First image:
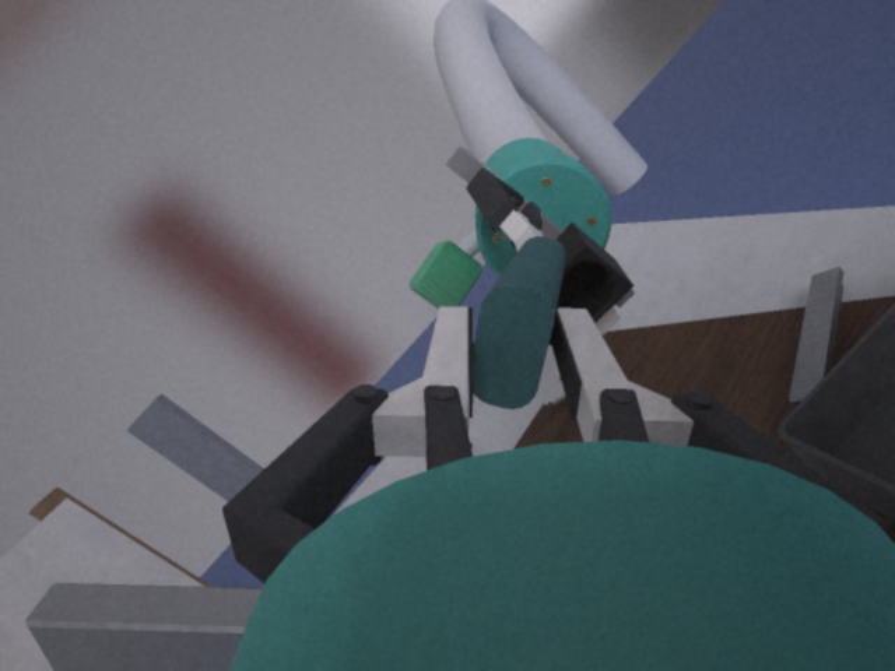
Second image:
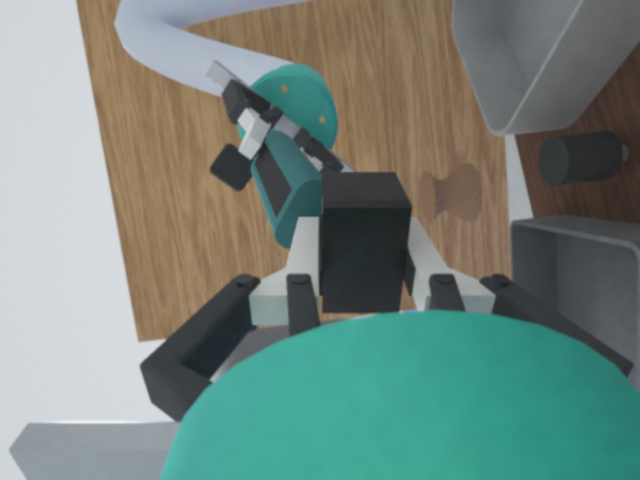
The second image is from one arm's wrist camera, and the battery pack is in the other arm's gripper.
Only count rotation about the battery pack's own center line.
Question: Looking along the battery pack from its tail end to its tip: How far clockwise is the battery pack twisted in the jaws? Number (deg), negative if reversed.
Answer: 8.8
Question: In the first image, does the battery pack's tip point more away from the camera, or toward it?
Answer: away
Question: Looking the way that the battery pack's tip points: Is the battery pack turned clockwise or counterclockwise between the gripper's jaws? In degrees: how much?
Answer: clockwise, 8.8°
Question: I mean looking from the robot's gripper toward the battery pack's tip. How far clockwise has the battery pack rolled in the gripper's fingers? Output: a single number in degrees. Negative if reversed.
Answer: 8.8
